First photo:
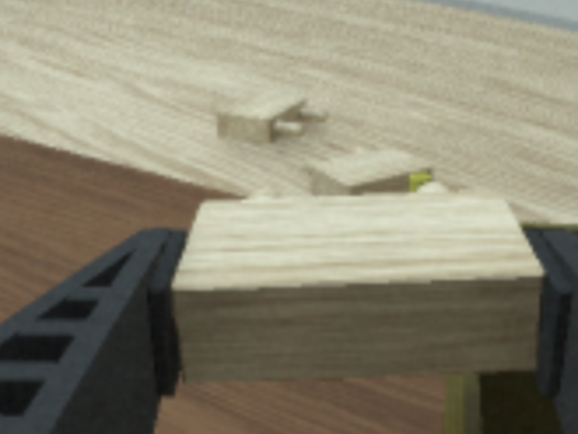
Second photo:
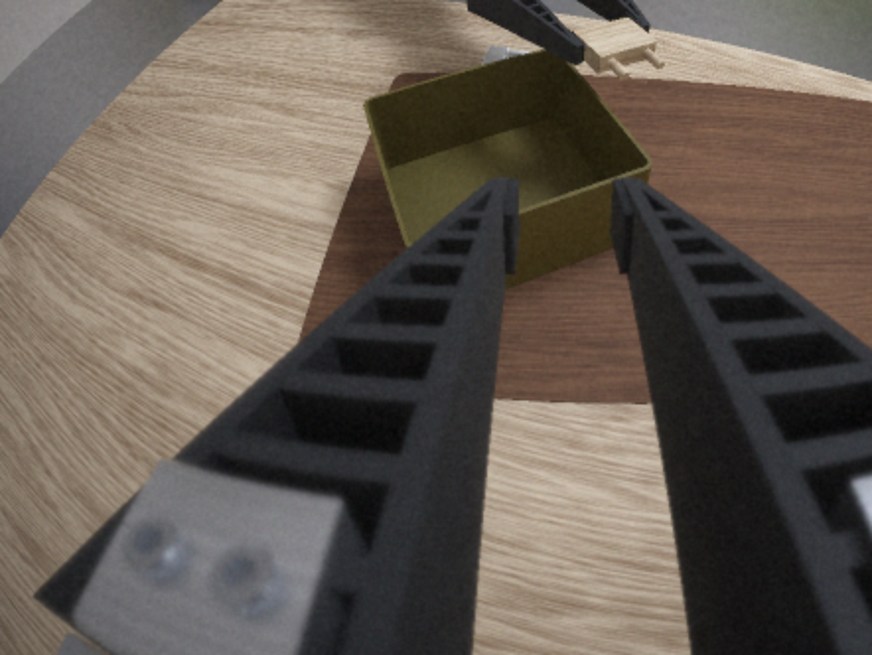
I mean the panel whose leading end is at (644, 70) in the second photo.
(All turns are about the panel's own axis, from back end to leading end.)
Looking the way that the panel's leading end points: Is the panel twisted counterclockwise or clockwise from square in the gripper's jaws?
Counterclockwise
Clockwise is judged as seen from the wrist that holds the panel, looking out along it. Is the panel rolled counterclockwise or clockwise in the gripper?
Counterclockwise
